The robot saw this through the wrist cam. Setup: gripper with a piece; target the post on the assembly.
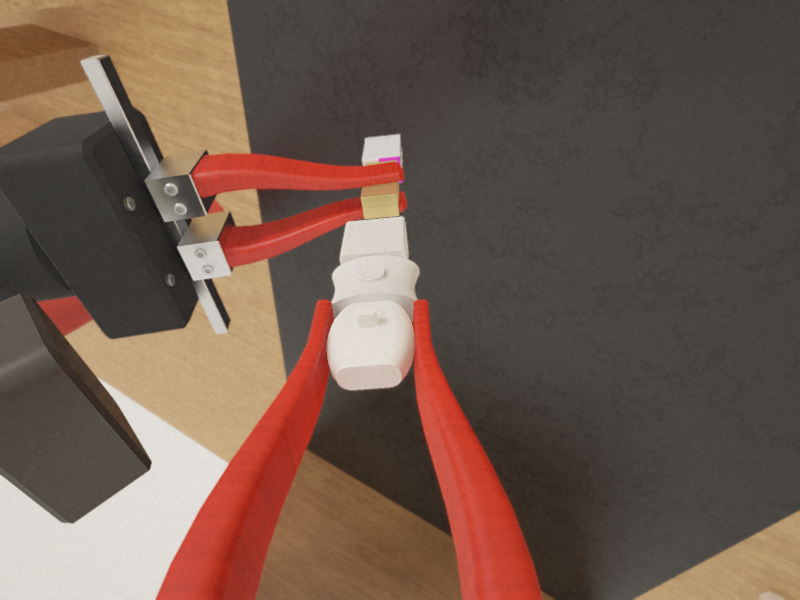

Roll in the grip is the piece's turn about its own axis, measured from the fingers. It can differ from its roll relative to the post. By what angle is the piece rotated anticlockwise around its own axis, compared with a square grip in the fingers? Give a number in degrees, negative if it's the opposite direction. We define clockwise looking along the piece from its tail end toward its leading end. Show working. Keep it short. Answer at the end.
Across its leading end, its midline runs from (349, 241) to (406, 236)
Square in the fingers, that would run from (349, 239) to (406, 238)
So it's rolled about 6° anticlockwise
Final answer: +6
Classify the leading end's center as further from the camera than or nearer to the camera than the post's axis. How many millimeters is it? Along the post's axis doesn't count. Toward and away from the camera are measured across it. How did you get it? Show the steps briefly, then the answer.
Leading end at (378, 238), post at (380, 206)
Gap along the axis ≈ 20.3 mm
Pushed straight on, it lands at (379, 213)
Its miss has a component of 6.4 px further from the camera
Scale that way ≈ 2.29 px/mm
Offset = 6.4 / 2.29 = 2.8 mm
Final answer: Further, 2.8 mm
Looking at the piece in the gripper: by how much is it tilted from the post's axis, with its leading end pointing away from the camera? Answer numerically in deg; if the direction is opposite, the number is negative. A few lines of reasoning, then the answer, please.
If it were straight, the piece would be seen about 30° from end-on
It's seen about 30° from end-on
Its tail end leans 30 - 30 = 0°
Final answer: 0
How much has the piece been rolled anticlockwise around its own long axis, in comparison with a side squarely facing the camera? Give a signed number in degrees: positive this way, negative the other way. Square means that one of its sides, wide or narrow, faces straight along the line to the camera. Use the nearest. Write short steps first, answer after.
Across its leading end, its midline runs from (349, 241) to (406, 236)
Square to the camera, that would run from (349, 236) to (406, 241)
So it's rolled about 11° anticlockwise
Final answer: +11
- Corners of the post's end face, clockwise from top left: (360, 197), (396, 193), (399, 215), (364, 219)
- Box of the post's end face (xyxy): [360, 193, 399, 219]
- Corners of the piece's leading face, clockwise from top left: (345, 221), (404, 215), (408, 255), (353, 260)
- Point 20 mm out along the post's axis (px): (378, 231)
